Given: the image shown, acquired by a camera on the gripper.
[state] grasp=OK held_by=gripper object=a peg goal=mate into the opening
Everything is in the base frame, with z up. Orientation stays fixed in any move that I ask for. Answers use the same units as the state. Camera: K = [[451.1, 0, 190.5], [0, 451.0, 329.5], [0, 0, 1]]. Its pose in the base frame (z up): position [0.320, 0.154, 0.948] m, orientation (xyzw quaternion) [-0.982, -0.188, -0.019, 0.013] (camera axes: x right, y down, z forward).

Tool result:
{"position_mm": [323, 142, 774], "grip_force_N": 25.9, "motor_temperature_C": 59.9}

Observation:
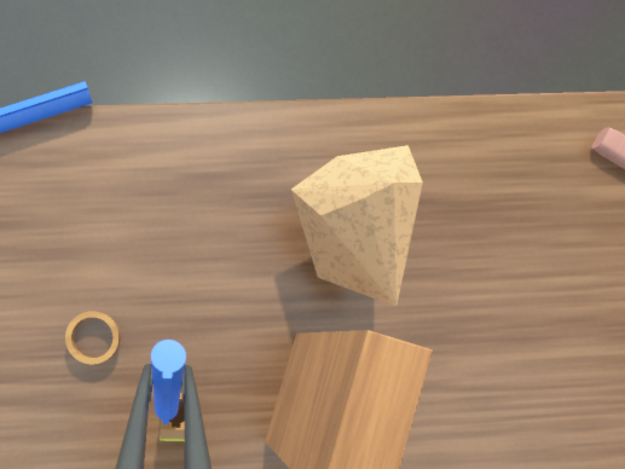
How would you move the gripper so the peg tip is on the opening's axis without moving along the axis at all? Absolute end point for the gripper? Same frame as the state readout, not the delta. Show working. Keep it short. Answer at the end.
Now at [323, 142, 774]
Move by [5, 2, 0]
x: 323 + 5 = 328
y: 142 + 2 = 144
z: 774 + 0 = 774
So: [328, 144, 774]

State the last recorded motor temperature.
59.9 C
